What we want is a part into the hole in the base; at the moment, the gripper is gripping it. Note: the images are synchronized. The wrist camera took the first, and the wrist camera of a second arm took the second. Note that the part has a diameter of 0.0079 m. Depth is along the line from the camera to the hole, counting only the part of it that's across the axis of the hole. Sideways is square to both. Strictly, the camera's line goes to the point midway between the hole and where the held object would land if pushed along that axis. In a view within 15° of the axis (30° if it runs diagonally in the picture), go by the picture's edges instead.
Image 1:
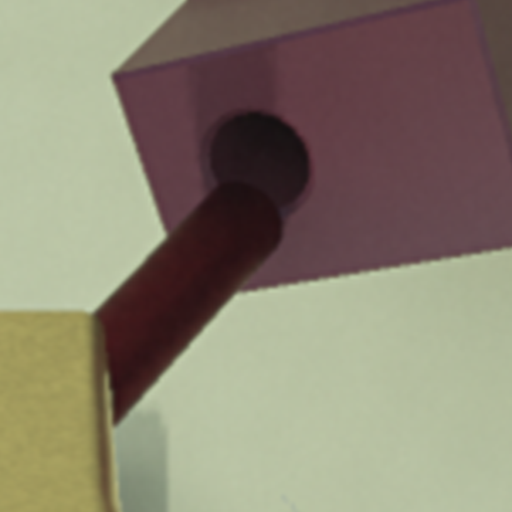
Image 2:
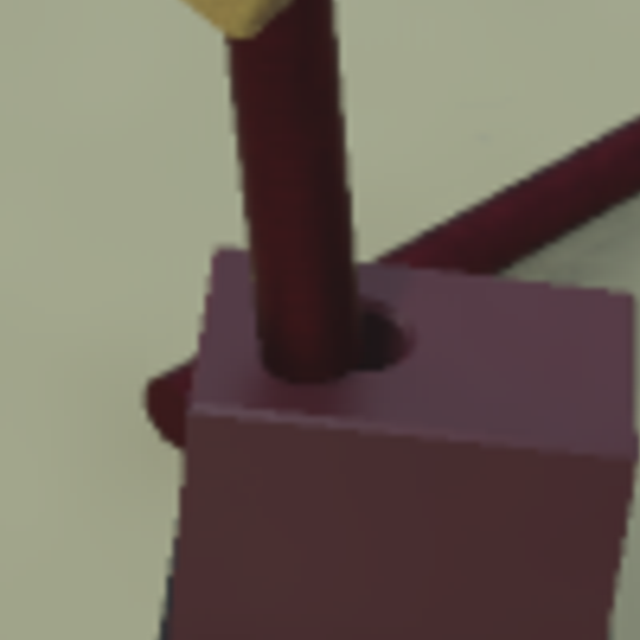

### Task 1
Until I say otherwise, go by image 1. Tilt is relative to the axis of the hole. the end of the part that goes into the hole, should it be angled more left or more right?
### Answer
left

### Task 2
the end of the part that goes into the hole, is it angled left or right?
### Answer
right

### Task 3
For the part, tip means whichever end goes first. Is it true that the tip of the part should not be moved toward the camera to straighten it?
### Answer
Yes

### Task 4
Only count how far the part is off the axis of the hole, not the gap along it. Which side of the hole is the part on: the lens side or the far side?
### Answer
the far side

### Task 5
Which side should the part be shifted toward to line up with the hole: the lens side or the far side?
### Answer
the lens side

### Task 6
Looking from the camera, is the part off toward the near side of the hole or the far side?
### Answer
Far side
